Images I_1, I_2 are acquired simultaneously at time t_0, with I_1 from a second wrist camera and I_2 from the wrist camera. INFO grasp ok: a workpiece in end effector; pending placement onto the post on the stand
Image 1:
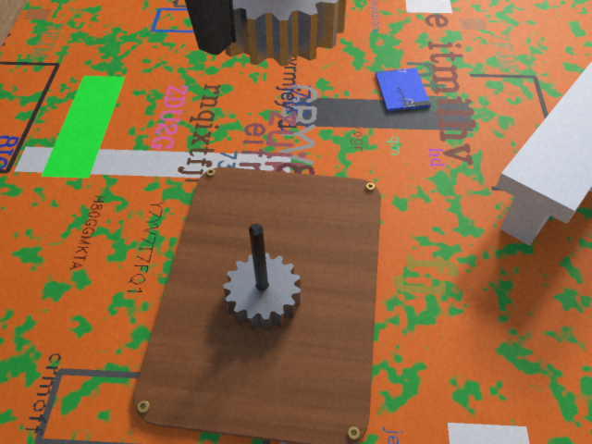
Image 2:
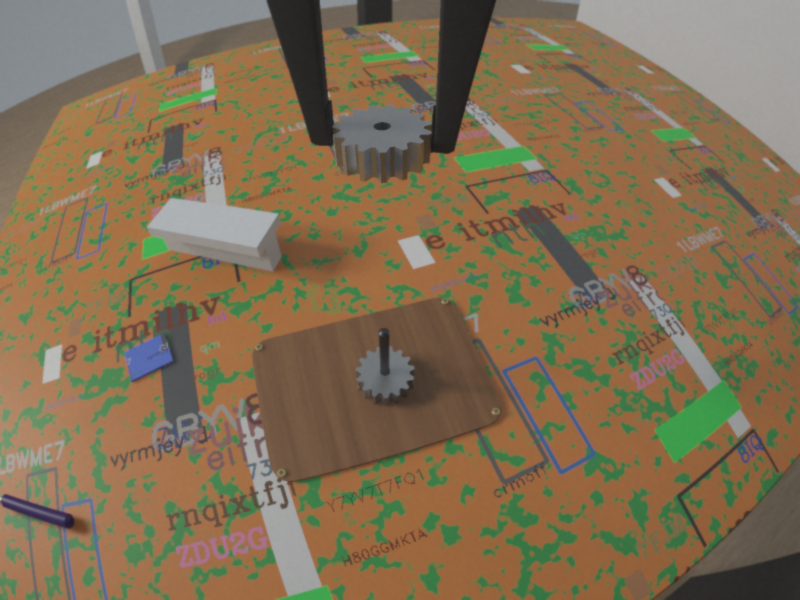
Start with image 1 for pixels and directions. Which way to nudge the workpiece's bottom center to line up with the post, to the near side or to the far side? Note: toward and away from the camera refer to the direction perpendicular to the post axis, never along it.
far side
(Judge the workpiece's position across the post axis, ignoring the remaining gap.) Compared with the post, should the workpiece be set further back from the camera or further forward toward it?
Further back
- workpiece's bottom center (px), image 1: (276, 23)
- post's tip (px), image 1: (255, 227)
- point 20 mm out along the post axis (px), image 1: (251, 190)
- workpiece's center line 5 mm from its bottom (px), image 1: (275, 3)
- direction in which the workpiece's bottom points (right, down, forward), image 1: [0.00, 0.61, 0.79]
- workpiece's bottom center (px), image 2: (382, 155)
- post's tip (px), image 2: (383, 330)
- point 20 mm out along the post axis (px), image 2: (383, 304)
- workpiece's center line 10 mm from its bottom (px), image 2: (382, 129)
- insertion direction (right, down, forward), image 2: [-0.02, 0.61, 0.79]
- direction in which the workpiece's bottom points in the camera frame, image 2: [0.00, 0.61, 0.79]
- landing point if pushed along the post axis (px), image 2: (385, 309)
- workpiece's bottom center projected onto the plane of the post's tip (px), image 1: (285, 239)
